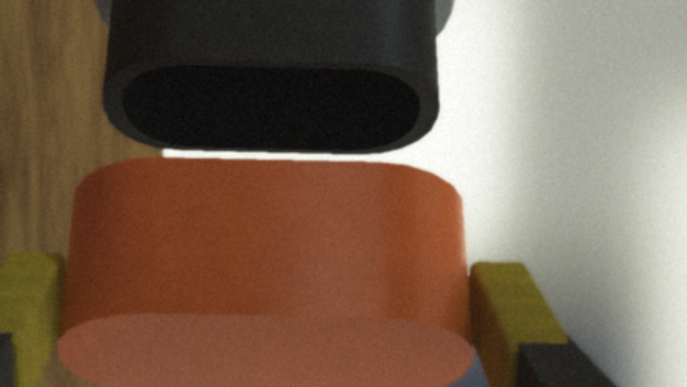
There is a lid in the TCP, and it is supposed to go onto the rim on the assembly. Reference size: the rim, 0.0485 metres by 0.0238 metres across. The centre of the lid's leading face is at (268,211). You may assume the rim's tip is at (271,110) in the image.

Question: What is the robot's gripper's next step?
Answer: It's lined up and straight, so guide it straight on.

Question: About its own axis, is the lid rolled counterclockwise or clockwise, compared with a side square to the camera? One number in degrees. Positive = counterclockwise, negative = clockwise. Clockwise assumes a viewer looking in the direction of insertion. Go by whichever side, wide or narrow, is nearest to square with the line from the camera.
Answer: 0
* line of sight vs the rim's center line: 56 degrees
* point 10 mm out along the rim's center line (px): (270,169)
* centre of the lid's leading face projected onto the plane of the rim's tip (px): (271,110)
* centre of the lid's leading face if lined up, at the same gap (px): (268,211)
